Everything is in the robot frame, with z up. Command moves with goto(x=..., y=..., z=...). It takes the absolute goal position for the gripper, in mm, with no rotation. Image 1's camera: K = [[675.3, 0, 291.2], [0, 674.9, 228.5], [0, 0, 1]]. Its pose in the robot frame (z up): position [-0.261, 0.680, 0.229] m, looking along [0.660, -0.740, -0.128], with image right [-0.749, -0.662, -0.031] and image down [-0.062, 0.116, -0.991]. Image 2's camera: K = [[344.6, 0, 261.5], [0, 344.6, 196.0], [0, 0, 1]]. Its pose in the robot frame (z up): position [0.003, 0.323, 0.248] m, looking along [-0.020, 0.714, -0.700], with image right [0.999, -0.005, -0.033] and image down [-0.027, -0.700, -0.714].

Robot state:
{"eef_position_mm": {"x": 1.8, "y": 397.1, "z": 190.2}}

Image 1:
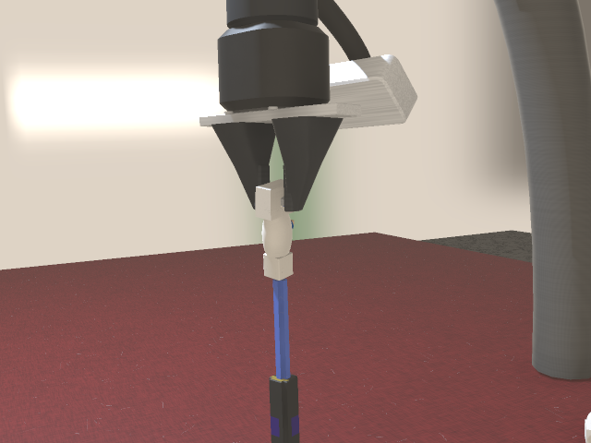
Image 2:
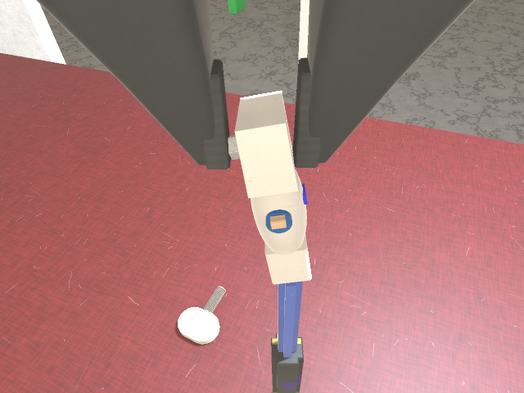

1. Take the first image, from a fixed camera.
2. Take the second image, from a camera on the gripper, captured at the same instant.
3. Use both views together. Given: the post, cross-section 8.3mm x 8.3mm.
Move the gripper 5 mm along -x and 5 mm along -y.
goto(x=-3.2, y=392.1, z=190.2)
